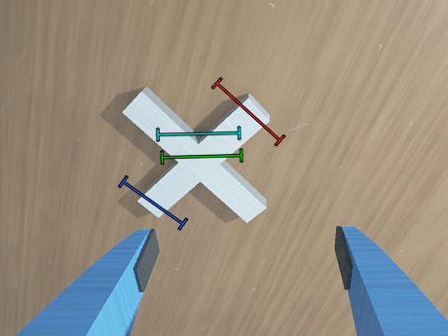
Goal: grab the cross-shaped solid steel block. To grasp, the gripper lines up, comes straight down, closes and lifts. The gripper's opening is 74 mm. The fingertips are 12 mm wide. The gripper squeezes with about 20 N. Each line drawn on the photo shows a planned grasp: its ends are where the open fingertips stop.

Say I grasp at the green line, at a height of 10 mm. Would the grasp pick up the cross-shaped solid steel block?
Yes
